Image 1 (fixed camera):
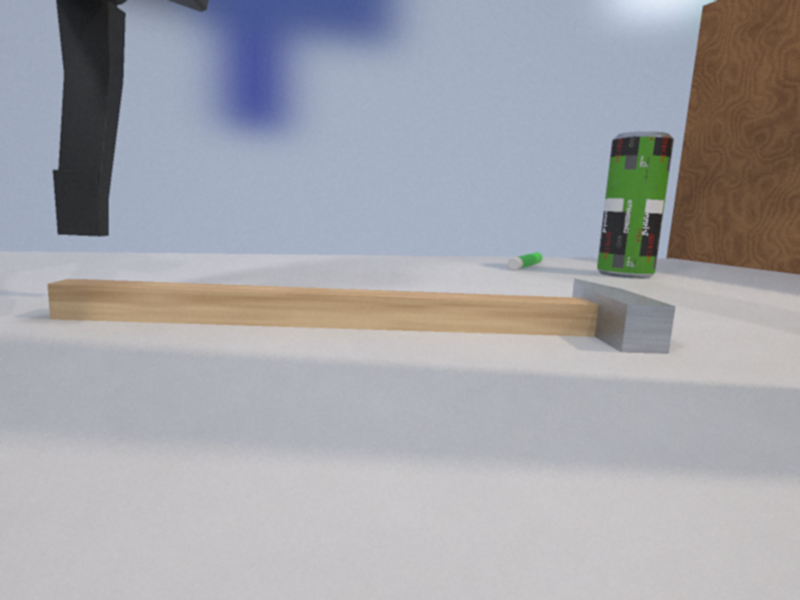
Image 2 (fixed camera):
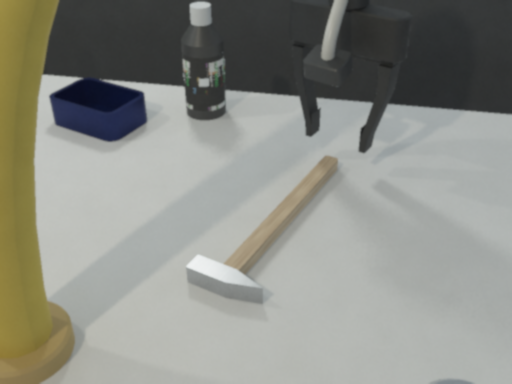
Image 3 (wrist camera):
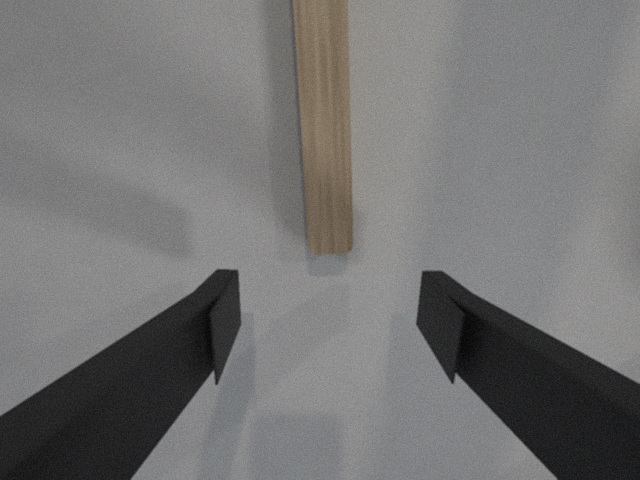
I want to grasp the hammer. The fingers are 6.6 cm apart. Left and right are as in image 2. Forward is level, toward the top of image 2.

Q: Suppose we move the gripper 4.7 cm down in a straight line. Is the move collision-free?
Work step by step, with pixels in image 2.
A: Path of the gripper's tip: (338, 140) to (335, 172)
Height above the table: 3.4 cm to -1.4 cm
After 3.4 cm, a finger hits the table at (309, 159).
Answer: No
